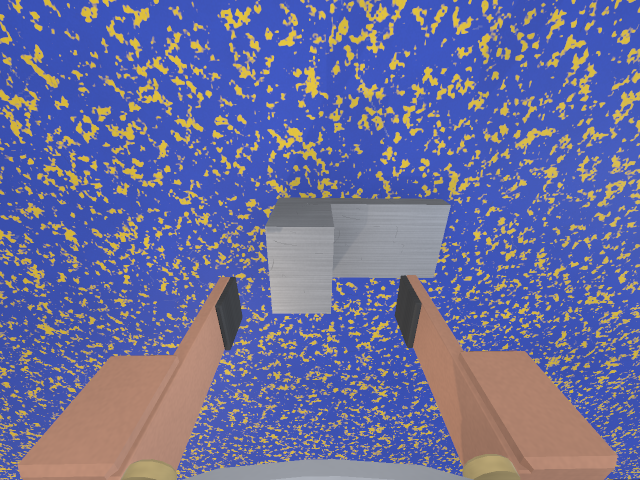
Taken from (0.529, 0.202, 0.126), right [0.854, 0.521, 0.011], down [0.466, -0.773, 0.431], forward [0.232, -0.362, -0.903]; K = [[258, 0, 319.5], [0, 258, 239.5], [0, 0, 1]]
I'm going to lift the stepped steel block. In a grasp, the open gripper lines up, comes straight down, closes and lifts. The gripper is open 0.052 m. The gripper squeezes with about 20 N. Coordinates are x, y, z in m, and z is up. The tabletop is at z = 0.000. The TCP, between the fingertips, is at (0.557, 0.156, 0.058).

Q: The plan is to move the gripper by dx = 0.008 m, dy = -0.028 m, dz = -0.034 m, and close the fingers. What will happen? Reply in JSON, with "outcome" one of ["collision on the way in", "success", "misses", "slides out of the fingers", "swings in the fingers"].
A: {"outcome": "success"}

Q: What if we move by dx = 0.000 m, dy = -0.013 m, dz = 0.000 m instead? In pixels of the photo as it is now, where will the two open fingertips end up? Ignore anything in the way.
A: (224, 323) and (373, 321)
